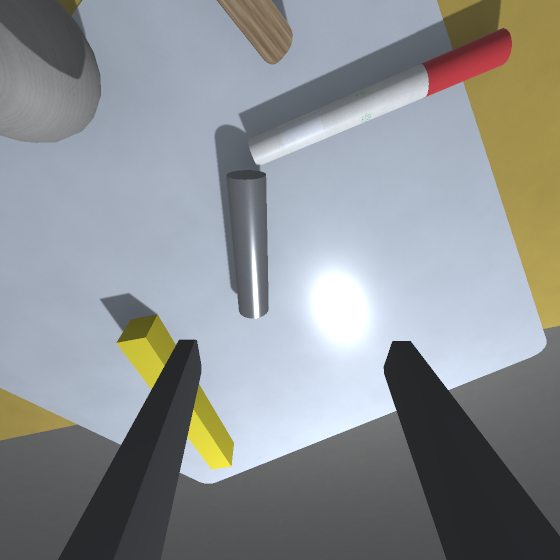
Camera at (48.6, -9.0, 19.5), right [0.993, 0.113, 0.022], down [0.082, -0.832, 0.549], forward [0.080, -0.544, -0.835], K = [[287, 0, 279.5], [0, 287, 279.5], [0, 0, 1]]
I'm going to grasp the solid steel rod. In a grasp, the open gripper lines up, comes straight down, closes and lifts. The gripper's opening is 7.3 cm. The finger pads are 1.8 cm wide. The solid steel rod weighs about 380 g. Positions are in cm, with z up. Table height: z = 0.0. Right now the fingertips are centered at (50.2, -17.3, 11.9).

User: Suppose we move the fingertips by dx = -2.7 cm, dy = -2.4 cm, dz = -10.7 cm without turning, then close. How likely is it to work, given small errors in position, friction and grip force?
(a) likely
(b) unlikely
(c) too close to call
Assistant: a
